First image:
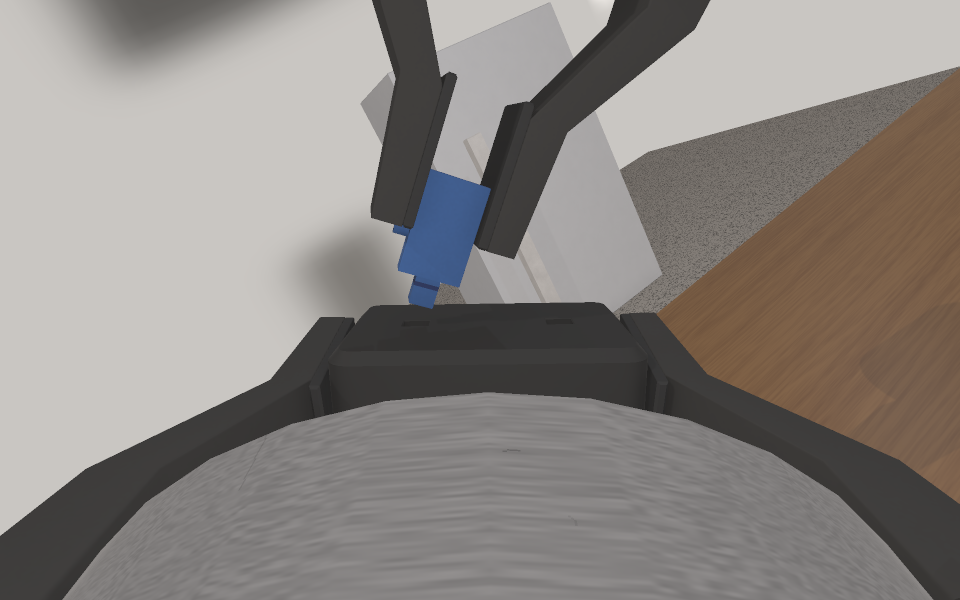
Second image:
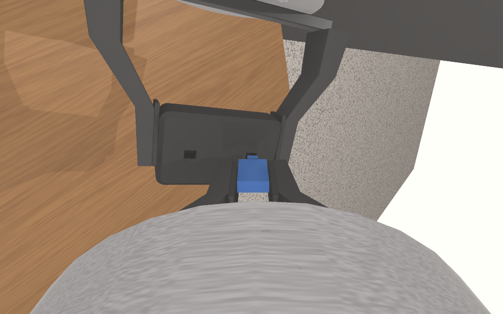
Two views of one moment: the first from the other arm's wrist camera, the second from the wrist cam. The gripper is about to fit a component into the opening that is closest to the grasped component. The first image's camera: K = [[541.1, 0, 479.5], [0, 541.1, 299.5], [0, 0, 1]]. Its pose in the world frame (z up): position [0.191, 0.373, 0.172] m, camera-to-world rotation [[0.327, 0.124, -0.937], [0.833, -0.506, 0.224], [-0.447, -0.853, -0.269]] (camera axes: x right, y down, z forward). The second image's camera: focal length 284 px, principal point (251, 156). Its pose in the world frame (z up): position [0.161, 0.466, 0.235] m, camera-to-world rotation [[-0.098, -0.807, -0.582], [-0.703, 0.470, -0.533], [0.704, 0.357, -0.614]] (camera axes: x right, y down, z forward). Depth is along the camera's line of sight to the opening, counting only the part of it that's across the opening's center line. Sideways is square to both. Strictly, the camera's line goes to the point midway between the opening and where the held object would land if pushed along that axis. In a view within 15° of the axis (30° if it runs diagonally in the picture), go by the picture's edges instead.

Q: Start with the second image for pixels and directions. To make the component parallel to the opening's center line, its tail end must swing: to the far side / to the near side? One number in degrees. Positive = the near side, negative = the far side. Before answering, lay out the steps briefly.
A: Tip at (252, 158)
20 mm back along its center line: (252, 177)
If it were straight, that would be at (266, 177)
The difference has a component of 7.3 px to the near side
At about 1.75 px/mm, that's 7.3 / 1.75 = 4.2 mm
Its tail end leans asin(4.2 / 20) = 12° that way, so its tip points to the far side
Answer: -12

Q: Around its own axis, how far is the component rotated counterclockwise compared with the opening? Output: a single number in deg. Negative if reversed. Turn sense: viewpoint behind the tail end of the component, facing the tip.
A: +11

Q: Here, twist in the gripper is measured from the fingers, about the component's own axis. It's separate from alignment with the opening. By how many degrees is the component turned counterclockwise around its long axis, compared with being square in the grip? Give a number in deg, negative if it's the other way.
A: -2

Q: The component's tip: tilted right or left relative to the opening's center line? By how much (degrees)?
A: 14° right

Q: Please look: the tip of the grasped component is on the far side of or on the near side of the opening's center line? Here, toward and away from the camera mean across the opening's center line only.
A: Near side

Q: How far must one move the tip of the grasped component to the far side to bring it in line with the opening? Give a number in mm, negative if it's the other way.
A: +1.8
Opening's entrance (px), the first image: (416, 323)
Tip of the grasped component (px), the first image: (419, 303)
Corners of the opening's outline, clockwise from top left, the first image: (404, 320), (429, 320), (427, 325), (401, 326)
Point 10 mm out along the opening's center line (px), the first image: (413, 279)
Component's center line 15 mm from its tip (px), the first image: (439, 239)
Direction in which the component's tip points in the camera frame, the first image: [-0.31, 0.93, 0.22]
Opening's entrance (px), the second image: (251, 156)
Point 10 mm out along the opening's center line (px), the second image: (257, 165)
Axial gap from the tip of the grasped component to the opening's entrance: 4.9 mm
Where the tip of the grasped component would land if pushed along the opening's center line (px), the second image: (249, 154)
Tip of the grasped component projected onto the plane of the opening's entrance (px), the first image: (420, 324)

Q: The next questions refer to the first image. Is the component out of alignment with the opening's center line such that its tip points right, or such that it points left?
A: Left

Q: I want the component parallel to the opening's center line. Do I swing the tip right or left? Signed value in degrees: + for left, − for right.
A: -19
